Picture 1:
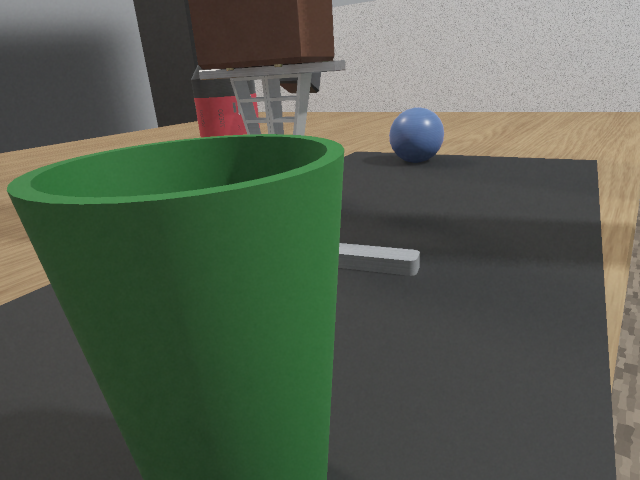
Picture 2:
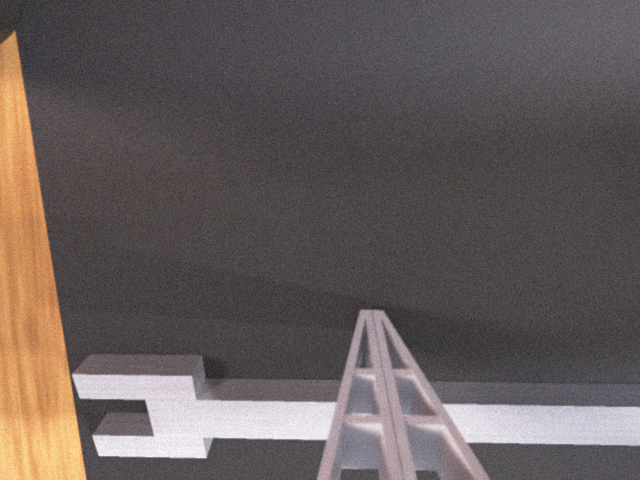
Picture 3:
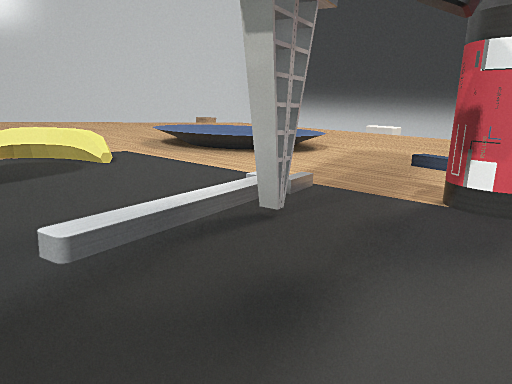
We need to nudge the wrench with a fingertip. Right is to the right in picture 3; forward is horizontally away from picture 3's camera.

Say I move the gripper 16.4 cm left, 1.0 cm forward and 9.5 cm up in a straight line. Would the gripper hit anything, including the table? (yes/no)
no
